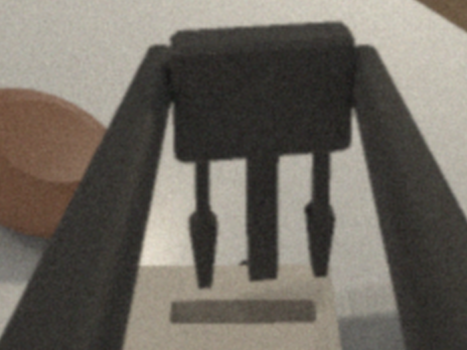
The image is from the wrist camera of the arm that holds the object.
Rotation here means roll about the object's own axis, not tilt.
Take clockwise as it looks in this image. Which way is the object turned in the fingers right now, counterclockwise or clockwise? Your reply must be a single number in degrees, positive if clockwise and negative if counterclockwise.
-7
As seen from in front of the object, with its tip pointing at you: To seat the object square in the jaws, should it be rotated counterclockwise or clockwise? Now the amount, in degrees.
Counterclockwise, 7 degrees
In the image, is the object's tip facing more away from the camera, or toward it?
Away
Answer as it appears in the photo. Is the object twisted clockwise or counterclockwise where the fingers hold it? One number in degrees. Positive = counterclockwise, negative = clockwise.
7
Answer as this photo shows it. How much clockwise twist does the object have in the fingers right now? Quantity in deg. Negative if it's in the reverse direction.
-7
